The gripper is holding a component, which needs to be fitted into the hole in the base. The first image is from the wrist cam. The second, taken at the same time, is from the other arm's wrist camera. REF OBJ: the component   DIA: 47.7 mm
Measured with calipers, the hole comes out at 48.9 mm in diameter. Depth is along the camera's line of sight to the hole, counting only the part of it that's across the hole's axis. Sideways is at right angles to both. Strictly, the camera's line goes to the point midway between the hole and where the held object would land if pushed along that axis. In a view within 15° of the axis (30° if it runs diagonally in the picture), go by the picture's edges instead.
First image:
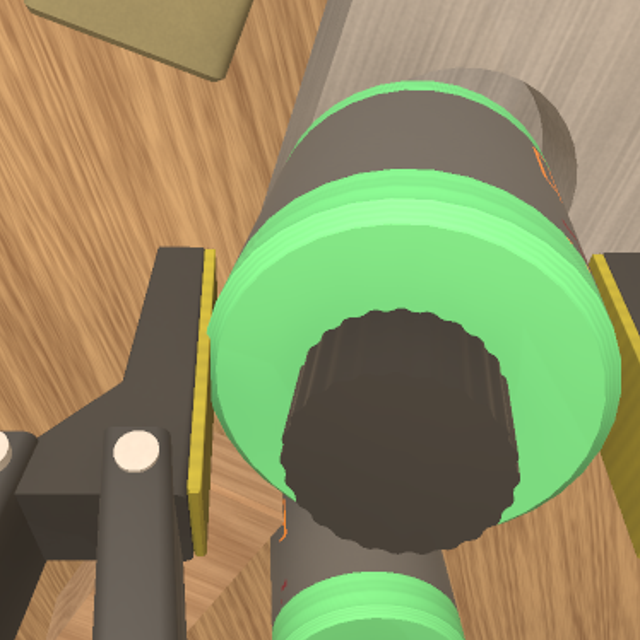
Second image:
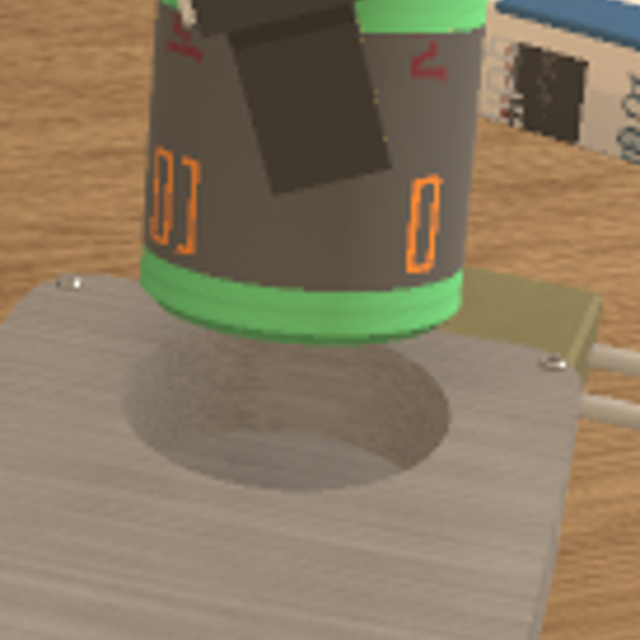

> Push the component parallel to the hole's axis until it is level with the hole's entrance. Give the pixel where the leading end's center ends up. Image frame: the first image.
(400, 186)
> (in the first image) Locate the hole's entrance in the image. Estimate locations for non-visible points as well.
(448, 194)
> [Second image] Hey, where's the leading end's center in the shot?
(298, 302)
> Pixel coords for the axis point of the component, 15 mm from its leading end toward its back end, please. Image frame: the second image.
(306, 203)
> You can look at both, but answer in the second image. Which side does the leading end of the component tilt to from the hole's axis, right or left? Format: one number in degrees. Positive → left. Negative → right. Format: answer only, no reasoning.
0
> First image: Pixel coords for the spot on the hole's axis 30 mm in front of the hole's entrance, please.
(491, 269)
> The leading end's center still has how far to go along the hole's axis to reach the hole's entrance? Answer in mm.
12 mm
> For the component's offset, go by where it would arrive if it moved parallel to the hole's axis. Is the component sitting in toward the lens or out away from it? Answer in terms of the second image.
out
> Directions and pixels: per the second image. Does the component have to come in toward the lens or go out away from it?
in
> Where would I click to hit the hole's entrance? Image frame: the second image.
(285, 401)
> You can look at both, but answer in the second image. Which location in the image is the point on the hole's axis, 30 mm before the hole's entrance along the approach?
(299, 215)
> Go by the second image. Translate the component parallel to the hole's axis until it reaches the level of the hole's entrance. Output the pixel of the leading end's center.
(293, 369)
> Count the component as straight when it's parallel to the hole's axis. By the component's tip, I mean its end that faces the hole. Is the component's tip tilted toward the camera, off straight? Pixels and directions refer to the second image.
Yes.
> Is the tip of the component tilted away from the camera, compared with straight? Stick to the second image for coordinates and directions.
No
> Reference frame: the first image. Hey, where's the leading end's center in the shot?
(410, 211)
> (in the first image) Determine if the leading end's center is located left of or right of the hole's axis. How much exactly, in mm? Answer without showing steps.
left, 7 mm
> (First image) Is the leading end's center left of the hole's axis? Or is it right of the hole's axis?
left
